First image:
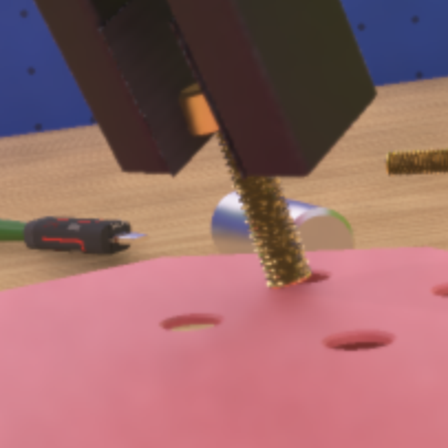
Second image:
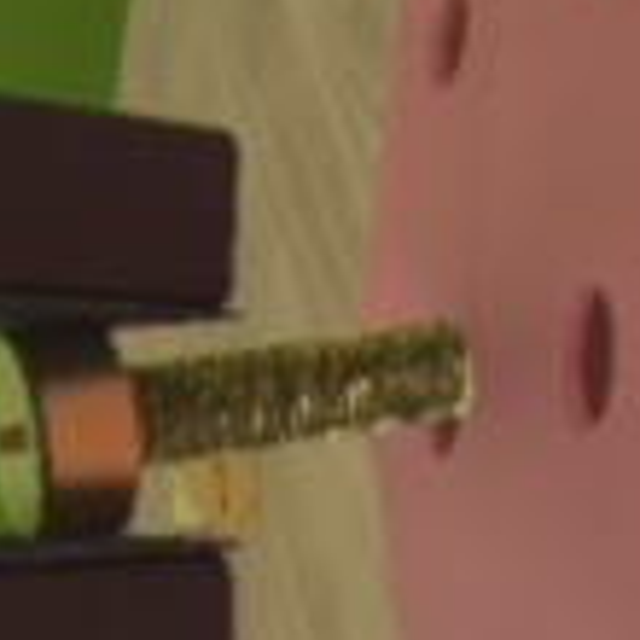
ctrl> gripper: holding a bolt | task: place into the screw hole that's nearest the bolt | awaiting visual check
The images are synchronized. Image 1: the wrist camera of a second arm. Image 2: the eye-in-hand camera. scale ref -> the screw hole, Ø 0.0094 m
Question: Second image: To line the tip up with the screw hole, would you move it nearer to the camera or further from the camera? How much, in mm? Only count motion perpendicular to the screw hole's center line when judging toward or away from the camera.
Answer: further, 5.7 mm
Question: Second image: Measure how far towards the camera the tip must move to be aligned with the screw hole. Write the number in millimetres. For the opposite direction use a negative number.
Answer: -5.7
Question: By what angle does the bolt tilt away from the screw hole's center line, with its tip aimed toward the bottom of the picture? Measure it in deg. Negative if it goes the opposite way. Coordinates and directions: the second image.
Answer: -9
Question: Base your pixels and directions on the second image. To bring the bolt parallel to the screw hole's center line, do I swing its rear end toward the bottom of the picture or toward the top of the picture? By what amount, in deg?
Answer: up, 9°
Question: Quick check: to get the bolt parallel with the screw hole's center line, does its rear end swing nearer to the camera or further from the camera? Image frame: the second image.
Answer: further
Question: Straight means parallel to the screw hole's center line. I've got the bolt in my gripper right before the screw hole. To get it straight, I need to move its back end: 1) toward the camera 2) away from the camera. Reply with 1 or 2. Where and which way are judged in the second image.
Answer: 2
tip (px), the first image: [290, 280]
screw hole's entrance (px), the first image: [302, 277]
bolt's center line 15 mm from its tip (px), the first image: [261, 198]
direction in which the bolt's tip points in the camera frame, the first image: [0.35, 0.92, 0.19]
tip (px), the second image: [452, 367]
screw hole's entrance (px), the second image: [441, 396]
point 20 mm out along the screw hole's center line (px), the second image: [203, 393]
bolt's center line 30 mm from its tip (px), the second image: [93, 425]
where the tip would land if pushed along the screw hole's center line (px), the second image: [464, 367]
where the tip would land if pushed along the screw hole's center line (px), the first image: [290, 285]
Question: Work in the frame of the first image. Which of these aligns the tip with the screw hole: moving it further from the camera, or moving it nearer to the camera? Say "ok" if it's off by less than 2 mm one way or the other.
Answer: further
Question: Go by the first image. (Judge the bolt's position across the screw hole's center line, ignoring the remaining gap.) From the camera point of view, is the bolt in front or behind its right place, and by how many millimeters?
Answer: In front, 5.8 mm
